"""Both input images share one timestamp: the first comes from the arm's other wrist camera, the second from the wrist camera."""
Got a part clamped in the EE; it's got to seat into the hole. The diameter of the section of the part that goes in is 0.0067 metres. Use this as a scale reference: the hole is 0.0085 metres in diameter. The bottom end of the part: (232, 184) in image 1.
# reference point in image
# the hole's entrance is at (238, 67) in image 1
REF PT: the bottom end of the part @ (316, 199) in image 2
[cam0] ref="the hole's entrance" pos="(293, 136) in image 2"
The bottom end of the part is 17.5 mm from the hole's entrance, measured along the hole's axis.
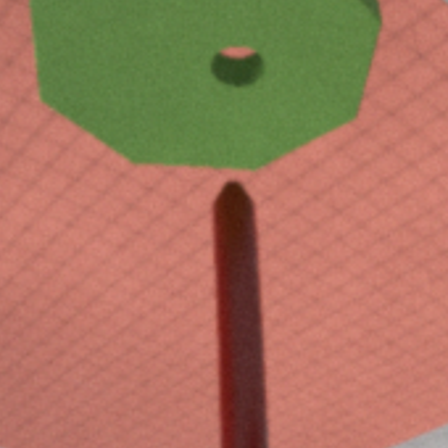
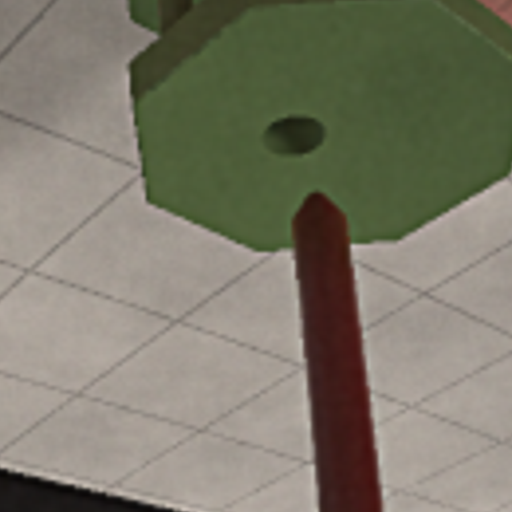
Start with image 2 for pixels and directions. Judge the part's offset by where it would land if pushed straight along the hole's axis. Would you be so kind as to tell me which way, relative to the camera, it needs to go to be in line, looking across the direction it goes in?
Away from the camera

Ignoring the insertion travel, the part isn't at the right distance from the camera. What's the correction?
Move it farther from the camera.

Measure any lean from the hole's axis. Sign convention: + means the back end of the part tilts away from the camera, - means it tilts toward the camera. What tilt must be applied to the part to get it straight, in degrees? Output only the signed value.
+7

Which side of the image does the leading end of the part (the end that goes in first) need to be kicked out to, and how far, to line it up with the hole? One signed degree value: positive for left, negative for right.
2°

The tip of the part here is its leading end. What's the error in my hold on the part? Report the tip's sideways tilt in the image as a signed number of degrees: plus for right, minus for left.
2°
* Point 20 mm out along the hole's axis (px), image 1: (240, 157)
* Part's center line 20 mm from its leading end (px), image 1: (238, 299)
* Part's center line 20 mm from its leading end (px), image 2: (331, 329)
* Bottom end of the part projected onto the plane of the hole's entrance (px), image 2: (297, 92)
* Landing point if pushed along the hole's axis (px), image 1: (231, 107)
